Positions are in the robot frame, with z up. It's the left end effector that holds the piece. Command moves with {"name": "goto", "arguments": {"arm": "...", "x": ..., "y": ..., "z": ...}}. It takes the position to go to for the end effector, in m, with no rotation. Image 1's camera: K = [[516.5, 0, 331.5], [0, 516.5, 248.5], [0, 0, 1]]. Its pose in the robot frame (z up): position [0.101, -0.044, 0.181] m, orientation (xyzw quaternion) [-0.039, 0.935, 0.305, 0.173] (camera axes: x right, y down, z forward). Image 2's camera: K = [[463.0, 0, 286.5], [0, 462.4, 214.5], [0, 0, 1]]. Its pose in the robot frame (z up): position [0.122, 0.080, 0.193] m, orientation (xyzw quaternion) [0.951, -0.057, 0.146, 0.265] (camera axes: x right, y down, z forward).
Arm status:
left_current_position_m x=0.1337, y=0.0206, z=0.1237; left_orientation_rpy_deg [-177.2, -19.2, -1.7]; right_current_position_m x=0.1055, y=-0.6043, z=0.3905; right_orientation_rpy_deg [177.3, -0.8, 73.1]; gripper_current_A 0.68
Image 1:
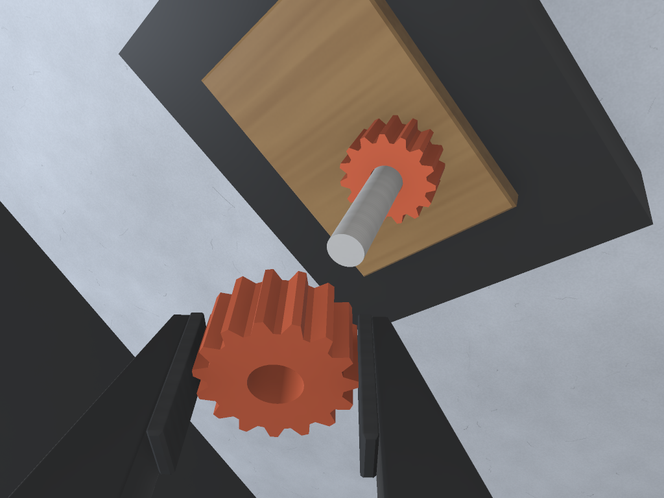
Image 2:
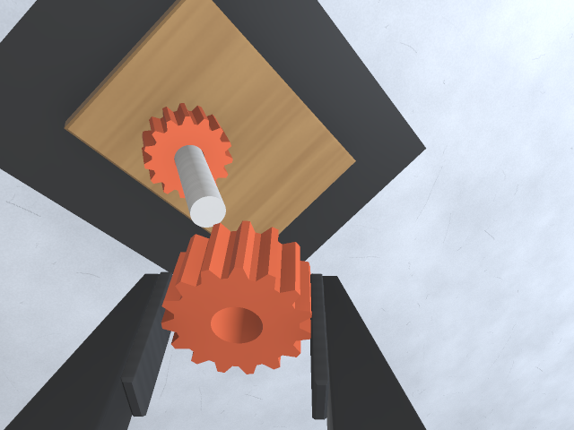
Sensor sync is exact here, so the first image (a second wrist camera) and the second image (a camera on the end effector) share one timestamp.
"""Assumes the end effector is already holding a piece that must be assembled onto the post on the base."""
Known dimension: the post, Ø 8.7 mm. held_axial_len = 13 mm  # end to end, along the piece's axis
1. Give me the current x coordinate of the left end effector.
0.1337
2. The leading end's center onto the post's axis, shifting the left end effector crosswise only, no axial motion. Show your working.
Now at x=0.1337, y=0.0206, z=0.1237
Move by x=-0.0026, y=0.0004, z=0.0000
x: 0.1337 - 0.0026 = 0.1311
y: 0.0206 + 0.0004 = 0.0210
z: 0.1237 + 0.0000 = 0.1237
So: {"name": "goto", "arguments": {"arm": "left", "x": 0.1311, "y": 0.0210, "z": 0.1237}}
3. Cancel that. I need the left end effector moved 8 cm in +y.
{"name": "goto", "arguments": {"arm": "left", "x": 0.1337, "y": 0.1006, "z": 0.1237}}
